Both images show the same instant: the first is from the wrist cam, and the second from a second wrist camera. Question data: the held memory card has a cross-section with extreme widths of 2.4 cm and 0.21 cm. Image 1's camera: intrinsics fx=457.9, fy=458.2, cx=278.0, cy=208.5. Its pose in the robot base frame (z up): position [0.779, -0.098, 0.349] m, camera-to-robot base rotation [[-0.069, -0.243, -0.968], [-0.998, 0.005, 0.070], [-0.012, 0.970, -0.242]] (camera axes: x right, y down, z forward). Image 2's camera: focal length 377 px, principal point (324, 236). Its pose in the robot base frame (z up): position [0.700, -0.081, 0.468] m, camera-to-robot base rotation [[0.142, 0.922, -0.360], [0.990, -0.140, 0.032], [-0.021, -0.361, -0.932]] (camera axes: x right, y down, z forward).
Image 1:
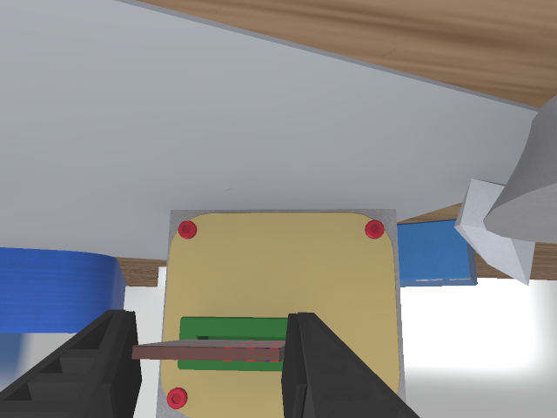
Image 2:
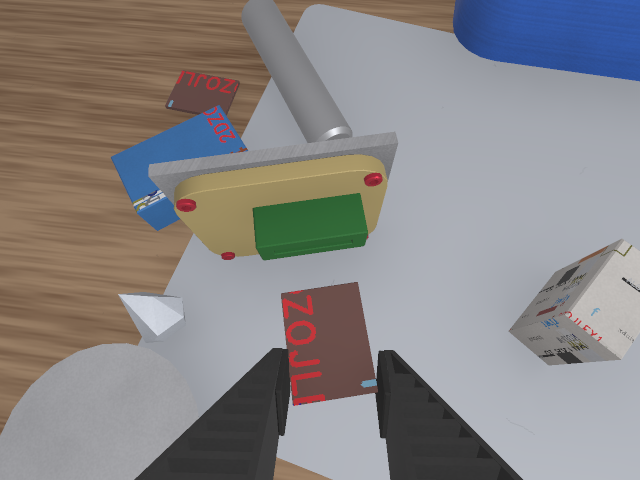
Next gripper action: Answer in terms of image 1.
It's lined up and straight, so slide it straight in.
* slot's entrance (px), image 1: (246, 343)
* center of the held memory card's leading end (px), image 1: (237, 344)
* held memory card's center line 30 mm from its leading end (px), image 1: (207, 352)
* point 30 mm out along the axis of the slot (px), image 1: (224, 350)
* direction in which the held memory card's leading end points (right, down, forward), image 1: [0.07, 0.24, 0.97]
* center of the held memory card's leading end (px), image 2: (319, 288)
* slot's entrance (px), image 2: (313, 247)
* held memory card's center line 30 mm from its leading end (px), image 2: (334, 391)
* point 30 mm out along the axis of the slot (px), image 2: (326, 342)
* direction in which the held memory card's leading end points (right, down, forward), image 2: [-0.15, -0.92, 0.36]
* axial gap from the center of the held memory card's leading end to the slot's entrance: 0.0135 m
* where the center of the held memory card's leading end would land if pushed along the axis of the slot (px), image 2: (313, 247)
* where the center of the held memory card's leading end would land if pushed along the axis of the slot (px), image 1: (245, 342)
